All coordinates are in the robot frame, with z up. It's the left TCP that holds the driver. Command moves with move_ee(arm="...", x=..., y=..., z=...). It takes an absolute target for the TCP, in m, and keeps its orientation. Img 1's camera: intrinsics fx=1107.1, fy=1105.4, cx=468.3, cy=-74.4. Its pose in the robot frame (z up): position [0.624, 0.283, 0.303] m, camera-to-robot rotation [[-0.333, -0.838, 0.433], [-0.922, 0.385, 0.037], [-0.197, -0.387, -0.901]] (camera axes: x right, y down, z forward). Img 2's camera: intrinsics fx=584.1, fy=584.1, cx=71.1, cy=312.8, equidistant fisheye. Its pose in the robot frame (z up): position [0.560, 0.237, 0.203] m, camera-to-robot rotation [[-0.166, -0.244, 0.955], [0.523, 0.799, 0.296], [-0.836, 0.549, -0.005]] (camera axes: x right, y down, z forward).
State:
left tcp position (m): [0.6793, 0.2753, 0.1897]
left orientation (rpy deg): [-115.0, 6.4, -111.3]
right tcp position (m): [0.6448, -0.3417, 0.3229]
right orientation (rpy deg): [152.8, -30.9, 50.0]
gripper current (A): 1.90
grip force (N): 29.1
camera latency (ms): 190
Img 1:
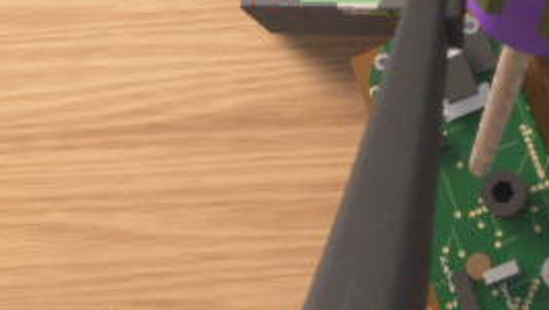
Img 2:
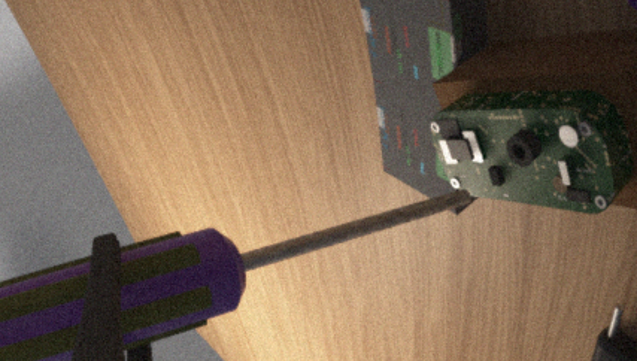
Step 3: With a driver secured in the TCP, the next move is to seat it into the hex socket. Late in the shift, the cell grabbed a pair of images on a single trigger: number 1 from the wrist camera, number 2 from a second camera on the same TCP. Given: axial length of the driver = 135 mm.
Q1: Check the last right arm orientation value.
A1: [152.8, -30.9, 50.0]
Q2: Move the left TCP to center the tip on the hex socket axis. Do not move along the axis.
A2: move_ee(arm="left", x=0.6794, y=0.2756, z=0.1897)
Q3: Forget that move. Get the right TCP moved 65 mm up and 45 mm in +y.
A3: move_ee(arm="right", x=0.6448, y=-0.2967, z=0.3879)
